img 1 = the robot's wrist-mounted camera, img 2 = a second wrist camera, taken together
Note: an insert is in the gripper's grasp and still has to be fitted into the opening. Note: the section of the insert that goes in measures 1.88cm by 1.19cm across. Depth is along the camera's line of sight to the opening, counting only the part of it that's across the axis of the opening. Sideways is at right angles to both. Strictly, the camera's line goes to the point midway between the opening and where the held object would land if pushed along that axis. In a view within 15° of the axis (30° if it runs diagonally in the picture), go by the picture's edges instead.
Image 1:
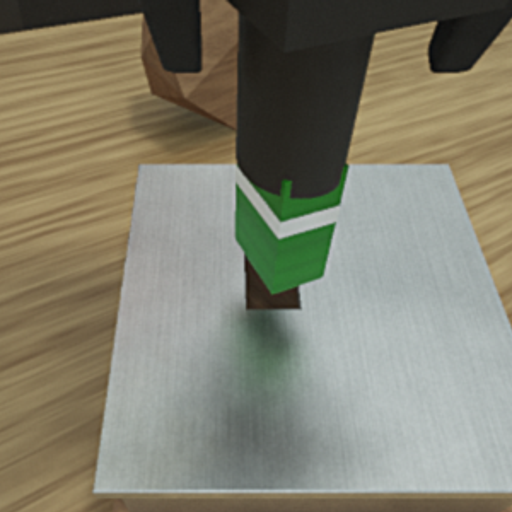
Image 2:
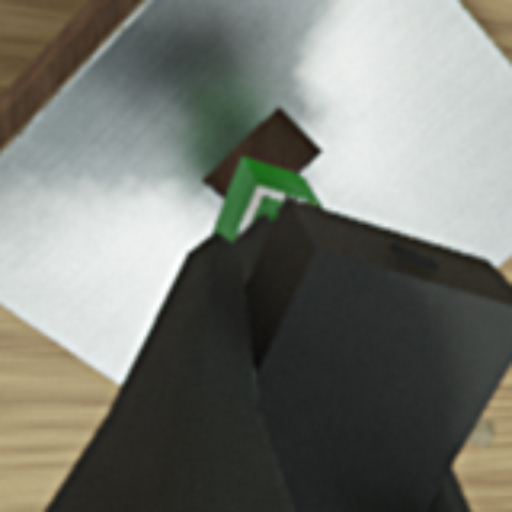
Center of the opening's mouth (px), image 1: [271, 278]
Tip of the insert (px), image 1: [277, 259]
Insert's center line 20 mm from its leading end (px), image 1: [287, 170]
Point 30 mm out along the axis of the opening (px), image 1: [286, 160]
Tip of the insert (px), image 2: [252, 211]
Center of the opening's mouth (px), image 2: [263, 165]
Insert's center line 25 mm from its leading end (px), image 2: [284, 280]
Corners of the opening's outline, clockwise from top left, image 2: [201, 181], [278, 105], [325, 150], [249, 222]
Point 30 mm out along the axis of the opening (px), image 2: [297, 243]
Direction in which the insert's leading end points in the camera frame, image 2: [-0.20, -0.42, 0.88]
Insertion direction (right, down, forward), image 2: [-0.17, -0.46, 0.87]
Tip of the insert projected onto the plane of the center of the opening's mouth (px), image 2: [242, 185]
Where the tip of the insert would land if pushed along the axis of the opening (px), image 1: [272, 295]
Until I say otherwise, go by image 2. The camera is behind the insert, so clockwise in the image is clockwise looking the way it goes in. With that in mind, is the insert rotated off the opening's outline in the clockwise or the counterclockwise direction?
It's rotated off in the counterclockwise direction.
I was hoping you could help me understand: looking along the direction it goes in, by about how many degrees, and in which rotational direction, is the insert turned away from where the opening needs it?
23° counterclockwise
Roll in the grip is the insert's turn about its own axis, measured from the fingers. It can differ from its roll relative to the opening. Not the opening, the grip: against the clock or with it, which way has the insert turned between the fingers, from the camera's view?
against
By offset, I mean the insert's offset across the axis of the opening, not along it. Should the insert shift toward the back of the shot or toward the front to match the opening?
Toward the front
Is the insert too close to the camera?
No.
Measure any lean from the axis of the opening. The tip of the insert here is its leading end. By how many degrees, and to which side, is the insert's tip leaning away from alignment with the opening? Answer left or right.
2 degrees, left
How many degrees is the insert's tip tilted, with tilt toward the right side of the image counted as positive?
-2°
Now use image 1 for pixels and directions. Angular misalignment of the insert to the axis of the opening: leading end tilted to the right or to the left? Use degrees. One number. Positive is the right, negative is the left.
1
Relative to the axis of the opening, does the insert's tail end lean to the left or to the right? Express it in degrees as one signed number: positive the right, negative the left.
-1
